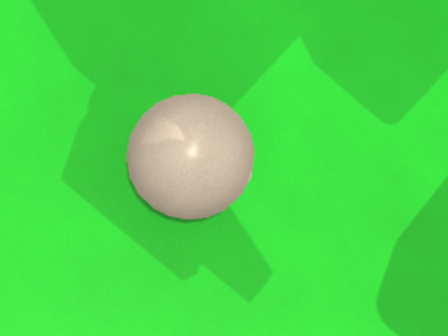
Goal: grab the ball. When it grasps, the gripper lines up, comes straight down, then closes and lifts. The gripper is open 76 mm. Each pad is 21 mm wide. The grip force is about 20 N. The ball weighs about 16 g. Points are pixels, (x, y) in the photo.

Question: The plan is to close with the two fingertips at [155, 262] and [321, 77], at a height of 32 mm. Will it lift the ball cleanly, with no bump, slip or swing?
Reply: No.
